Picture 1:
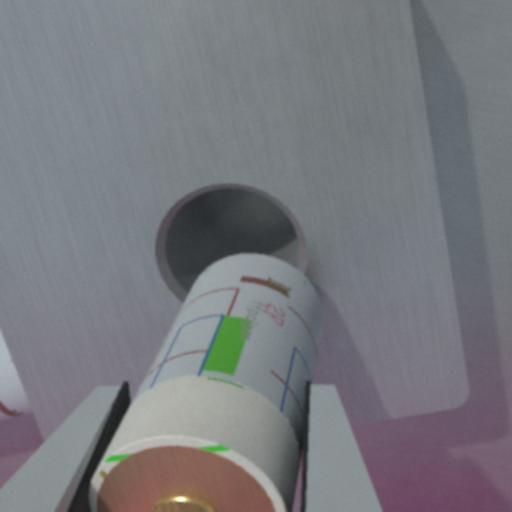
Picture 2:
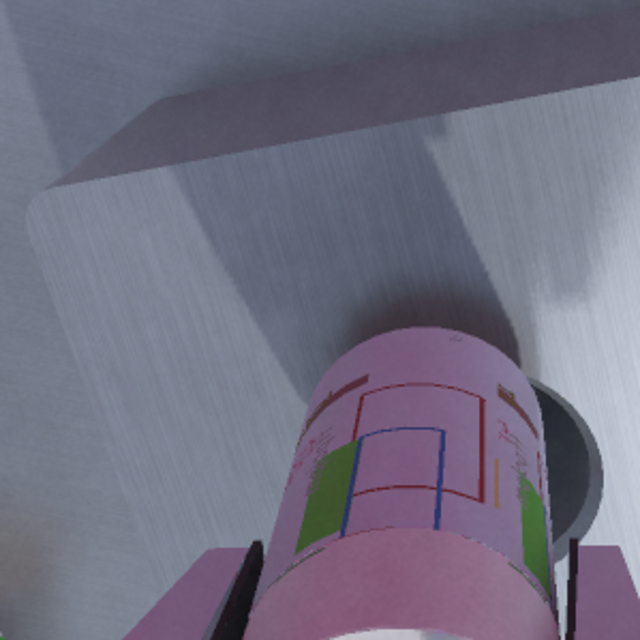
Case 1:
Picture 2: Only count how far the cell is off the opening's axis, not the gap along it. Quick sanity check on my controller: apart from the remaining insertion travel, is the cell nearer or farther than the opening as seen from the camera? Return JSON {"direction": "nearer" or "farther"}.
{"direction": "nearer"}
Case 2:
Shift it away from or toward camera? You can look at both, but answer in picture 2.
Away
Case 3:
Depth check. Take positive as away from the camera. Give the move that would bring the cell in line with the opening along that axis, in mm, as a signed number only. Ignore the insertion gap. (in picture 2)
+10.6
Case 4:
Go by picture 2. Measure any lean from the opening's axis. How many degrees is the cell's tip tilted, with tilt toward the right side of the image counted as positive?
-5°
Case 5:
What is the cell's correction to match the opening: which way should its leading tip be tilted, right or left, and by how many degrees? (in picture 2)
Right, 5 degrees
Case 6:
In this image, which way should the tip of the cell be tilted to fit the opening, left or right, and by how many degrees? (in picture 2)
Right, 5 degrees
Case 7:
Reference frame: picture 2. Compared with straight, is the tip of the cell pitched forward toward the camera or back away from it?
The tip is pitched back away from the camera.
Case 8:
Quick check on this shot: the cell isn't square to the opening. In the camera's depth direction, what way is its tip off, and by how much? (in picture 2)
Away from the camera, 2°
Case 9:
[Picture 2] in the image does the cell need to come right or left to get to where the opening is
right
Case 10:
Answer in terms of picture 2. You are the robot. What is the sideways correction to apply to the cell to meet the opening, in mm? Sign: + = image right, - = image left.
+8.8 mm
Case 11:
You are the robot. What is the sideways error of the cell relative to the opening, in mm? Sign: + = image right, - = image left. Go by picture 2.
-8.8 mm
